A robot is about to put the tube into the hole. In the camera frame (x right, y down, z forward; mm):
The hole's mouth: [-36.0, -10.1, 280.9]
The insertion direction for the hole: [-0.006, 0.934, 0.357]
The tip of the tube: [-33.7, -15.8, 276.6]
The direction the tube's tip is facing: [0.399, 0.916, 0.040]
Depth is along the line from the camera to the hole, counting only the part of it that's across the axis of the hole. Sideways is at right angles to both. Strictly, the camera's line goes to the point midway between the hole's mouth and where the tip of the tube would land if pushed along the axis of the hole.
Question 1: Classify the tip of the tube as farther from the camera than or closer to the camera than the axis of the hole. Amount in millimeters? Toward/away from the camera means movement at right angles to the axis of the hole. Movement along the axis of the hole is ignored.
2.3 mm closer

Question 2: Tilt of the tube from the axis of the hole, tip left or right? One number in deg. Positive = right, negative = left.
+21.3

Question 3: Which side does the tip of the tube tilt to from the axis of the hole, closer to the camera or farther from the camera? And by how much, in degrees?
21.3° closer

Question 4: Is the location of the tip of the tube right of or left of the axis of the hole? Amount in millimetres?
2.0 mm right
